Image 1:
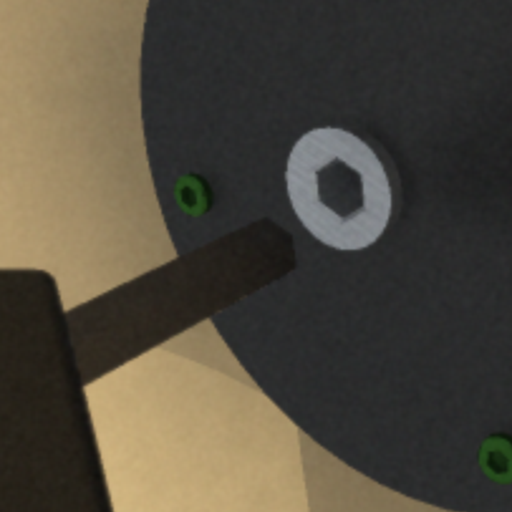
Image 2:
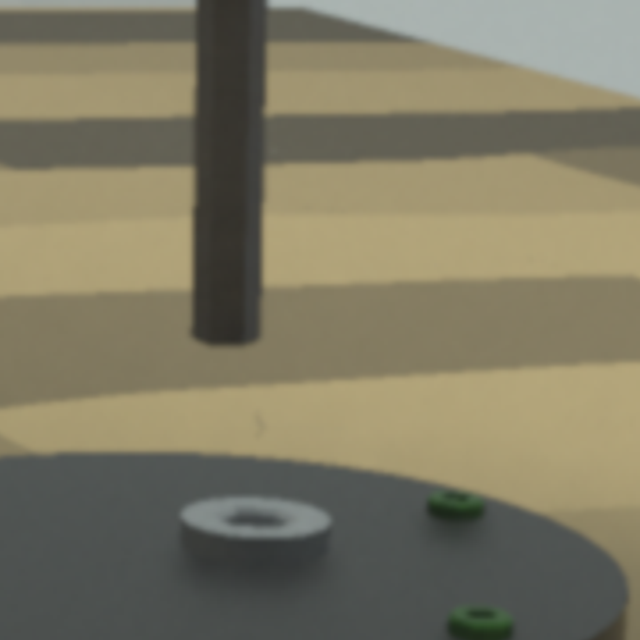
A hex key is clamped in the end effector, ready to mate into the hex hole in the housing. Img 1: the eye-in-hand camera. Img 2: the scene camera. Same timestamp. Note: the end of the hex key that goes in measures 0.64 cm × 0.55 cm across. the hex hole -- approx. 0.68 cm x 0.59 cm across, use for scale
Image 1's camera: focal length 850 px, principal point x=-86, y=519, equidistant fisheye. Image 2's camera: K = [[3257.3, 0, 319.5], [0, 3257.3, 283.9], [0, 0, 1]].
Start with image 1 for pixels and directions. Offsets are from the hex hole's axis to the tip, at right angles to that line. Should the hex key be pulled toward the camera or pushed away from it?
pushed
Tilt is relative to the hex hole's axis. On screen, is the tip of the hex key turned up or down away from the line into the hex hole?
up
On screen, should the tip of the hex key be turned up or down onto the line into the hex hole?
down
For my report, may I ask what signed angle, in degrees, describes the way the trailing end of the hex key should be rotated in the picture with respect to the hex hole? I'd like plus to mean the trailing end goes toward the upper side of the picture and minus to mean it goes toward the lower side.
+2°
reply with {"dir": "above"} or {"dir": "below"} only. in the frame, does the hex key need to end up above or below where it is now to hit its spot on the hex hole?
{"dir": "above"}
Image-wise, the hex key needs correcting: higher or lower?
Higher
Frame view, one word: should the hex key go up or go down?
up
